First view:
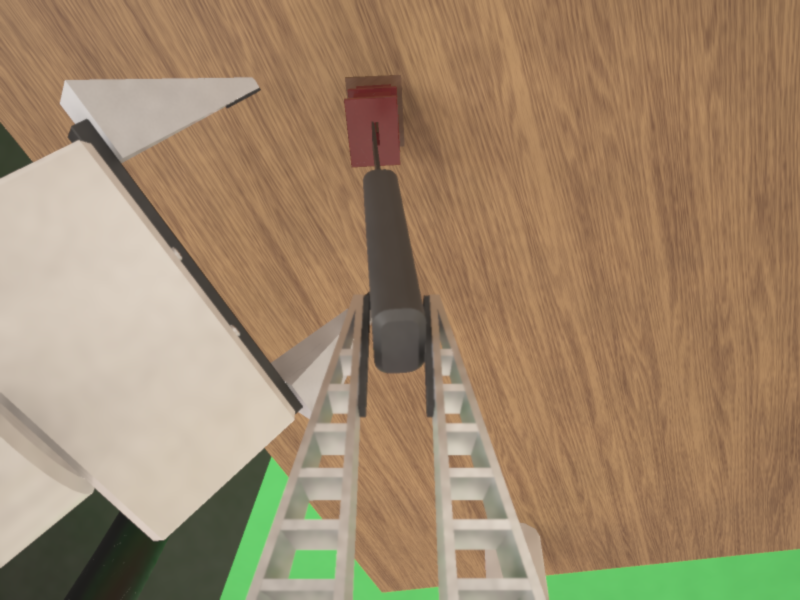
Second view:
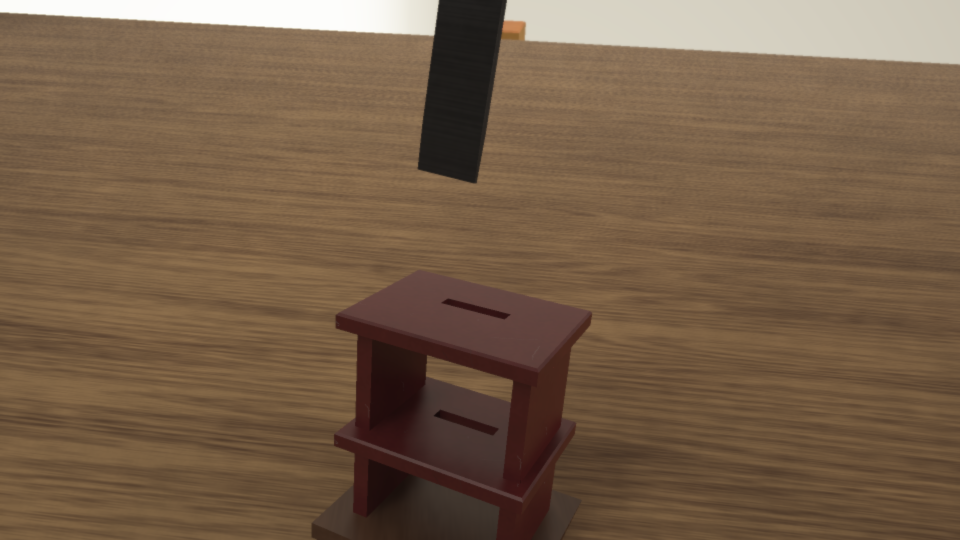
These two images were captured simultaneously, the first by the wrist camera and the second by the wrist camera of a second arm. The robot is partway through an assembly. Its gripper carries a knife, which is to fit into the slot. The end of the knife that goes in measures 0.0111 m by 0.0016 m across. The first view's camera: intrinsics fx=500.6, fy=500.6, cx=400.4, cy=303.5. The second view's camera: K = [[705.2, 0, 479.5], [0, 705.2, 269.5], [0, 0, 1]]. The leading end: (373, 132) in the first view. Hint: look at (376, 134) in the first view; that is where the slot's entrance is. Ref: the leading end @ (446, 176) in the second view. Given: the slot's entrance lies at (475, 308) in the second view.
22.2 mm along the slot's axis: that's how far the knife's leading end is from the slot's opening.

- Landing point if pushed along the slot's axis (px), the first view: (374, 120)
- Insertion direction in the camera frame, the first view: [-0.01, -0.57, 0.82]
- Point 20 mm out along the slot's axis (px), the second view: (485, 196)

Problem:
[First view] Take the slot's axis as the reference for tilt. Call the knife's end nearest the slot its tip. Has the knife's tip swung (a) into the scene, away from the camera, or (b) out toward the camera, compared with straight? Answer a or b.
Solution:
b

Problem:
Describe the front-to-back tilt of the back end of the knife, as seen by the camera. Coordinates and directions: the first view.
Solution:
Leaning away from the camera

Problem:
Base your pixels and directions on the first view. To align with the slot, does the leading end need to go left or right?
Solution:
Right

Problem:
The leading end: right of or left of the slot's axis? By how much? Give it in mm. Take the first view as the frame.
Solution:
2 mm left
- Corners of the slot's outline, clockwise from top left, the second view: (440, 303), (447, 298), (511, 314), (504, 319)
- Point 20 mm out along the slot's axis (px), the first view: (375, 145)

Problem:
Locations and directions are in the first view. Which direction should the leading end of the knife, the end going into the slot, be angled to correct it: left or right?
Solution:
right

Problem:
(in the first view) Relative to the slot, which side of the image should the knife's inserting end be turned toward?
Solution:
Right
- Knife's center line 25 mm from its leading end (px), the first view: (375, 151)

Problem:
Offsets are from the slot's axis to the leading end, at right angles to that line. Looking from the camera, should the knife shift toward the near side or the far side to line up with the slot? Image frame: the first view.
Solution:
Far side

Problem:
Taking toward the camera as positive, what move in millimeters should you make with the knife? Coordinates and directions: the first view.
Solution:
-7 mm

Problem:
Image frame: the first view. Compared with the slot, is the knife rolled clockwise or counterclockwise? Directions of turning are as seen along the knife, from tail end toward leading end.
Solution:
Clockwise
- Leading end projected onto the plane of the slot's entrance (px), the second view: (438, 300)

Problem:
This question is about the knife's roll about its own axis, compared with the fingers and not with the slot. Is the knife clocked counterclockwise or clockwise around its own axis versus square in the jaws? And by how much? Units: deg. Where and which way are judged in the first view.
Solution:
1° counterclockwise

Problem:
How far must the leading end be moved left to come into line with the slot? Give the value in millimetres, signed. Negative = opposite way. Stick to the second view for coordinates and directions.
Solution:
-7

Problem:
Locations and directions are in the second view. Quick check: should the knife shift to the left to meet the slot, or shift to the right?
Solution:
It should shift to the right.
